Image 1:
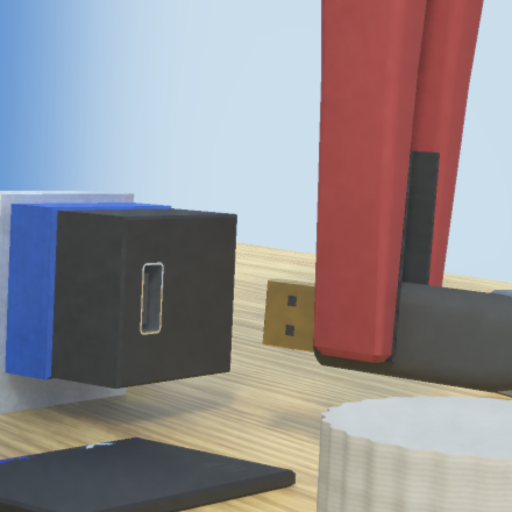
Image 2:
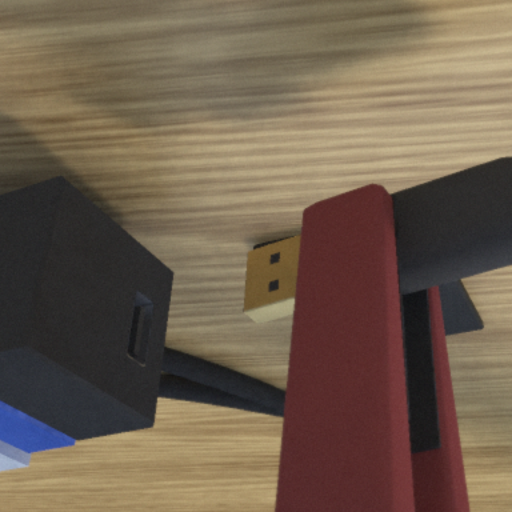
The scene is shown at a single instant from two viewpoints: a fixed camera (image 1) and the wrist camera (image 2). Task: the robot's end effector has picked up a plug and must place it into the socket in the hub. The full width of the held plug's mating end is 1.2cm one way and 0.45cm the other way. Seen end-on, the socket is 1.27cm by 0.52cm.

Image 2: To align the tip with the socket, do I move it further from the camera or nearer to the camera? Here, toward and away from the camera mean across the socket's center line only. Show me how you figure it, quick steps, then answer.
Image 2: tip at [252, 287], socket at [140, 327]
Image 1: tip at [271, 311], socket at [151, 298]
Let g be the gap along the axis, d the offset away from image 2's camera, and s the offset downward in image 2
s ≈ -2.3 mm
In image 2 it looks 19.0 mm out along the axis: 0.83 g + 0.56 d + 0.01 s = 19.0
In image 1 it looks 21.7 mm out along the axis: 0.76 g - 0.48 d - 0.43 s = 21.7
Solving: g = 25.2 mm, d = -3.3 mm
So: Further

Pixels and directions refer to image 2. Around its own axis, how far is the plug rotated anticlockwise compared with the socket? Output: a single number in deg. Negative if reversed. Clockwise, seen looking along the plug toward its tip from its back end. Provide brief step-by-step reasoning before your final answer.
Across its tip, its midline runs from [250, 319] to [254, 257]
Matched to the socket, that would run from [250, 319] to [253, 257]
So it's rolled about 2° clockwise
So: -2

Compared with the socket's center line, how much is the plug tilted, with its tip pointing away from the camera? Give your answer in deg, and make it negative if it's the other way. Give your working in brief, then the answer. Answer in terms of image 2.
If it were straight, the plug would be seen about 64° from end-on
It's seen about 61° from end-on
Its back end leans 64 - 61 = 3° nearer to the camera, so its tip points further from the camera
So: +3

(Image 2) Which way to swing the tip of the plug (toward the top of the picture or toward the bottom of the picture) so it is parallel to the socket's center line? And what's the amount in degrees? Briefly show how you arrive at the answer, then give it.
Tip at [252, 287]
30 mm back along its center line: [418, 236]
If it were straight, that would be at [423, 246]
The difference has a component of 10.5 px toward the top of the picture
At about 6.57 px/mm, that's 10.5 / 6.57 = 1.6 mm
Its back end leans asin(1.6 / 30) = 3° that way, so its tip points toward the bottom of the picture
So: Up, 3°
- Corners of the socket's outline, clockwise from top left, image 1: [144, 265], [162, 264], [159, 330], [141, 332]
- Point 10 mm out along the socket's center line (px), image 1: [192, 303]
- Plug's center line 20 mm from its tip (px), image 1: [366, 325]
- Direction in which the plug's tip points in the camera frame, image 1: [-0.85, -0.09, 0.52]
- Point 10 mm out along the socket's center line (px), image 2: [187, 316]
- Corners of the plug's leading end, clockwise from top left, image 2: [246, 251], [261, 264], [257, 325], [242, 312]
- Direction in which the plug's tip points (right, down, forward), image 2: [-0.87, 0.29, 0.39]
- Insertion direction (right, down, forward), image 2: [-0.90, 0.24, 0.35]
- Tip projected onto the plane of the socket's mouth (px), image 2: [127, 317]
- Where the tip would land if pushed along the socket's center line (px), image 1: [165, 297]

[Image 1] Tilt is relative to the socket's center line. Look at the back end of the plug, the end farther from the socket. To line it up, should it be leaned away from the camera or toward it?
Toward it
